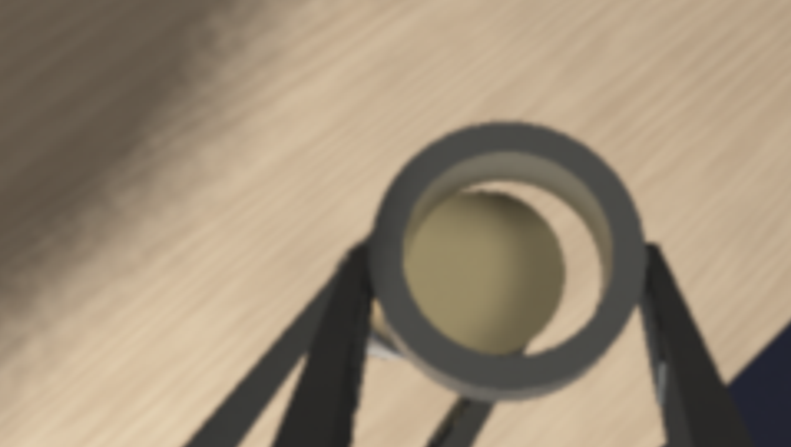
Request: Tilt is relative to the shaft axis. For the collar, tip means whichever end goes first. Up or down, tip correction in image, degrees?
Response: Up 9.7°
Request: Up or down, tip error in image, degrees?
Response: Down 9.7°
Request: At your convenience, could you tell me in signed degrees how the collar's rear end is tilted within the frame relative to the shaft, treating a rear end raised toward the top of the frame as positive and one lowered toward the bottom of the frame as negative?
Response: +9.7°
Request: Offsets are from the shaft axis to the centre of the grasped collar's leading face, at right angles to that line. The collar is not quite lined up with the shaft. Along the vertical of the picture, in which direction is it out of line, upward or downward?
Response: Downward
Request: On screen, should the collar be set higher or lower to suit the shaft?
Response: higher
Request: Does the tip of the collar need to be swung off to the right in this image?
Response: No.
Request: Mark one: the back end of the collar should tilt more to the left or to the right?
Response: right
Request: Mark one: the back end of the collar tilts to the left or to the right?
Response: left
